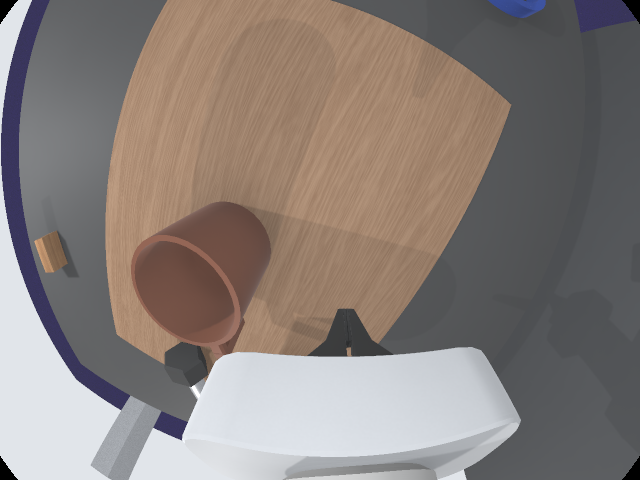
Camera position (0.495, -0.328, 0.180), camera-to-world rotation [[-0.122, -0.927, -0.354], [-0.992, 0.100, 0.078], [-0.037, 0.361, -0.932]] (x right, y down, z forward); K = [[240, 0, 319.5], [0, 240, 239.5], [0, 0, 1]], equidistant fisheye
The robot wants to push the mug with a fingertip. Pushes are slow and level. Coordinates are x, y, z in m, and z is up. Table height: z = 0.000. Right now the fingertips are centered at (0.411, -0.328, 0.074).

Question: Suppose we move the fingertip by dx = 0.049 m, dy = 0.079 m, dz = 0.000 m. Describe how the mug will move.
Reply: It slides, and turns counterclockwise by about 25° (seen from above).

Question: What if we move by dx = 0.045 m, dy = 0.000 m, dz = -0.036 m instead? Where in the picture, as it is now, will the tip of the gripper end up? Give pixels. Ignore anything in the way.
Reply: (336, 215)
